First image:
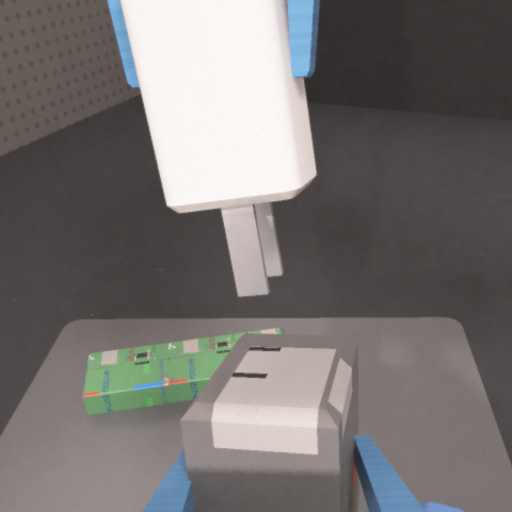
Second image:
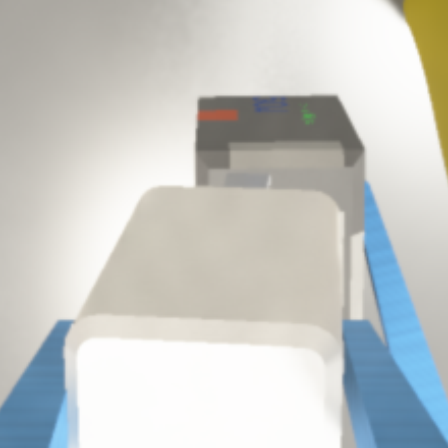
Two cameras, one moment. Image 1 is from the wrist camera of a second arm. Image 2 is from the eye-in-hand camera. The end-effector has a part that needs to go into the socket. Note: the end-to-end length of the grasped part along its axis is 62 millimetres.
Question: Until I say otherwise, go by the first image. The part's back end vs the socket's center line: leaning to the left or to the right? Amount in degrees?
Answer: 6° left
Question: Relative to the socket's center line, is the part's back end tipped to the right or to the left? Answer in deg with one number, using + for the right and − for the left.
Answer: -6
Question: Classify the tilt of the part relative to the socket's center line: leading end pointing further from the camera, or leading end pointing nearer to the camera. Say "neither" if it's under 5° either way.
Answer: neither
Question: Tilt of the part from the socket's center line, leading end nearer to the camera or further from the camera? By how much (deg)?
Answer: 1° nearer
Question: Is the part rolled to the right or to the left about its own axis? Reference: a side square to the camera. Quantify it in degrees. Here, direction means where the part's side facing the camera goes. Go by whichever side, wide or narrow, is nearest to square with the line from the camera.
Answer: 17° left
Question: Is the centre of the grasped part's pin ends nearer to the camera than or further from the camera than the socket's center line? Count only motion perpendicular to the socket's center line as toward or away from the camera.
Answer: further
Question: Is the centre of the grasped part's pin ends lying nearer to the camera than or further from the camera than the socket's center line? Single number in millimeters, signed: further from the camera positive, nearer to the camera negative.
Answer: 10.7
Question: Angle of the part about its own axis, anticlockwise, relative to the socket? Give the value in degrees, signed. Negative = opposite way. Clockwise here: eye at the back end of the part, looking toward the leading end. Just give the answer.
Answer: -1
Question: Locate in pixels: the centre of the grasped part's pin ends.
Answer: (262, 285)
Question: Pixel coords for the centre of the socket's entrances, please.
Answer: (257, 361)
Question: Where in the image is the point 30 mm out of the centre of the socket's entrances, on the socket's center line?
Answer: (246, 213)
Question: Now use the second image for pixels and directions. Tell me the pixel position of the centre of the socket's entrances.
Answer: (251, 257)
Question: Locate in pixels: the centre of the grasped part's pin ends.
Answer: (248, 218)
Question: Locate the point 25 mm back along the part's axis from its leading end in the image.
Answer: (233, 283)
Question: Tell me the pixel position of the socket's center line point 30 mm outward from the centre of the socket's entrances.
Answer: (258, 334)
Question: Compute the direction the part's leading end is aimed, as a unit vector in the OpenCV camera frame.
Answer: [0.09, -0.23, 0.97]
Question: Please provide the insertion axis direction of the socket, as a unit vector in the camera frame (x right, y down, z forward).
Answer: [-0.01, -0.22, 0.98]
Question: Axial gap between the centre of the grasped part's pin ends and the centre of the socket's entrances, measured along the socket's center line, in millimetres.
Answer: 12.6 mm
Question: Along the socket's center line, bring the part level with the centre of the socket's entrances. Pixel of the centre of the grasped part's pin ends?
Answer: (245, 193)
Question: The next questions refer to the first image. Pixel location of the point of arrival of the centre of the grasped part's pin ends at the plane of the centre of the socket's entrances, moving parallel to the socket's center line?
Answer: (266, 340)
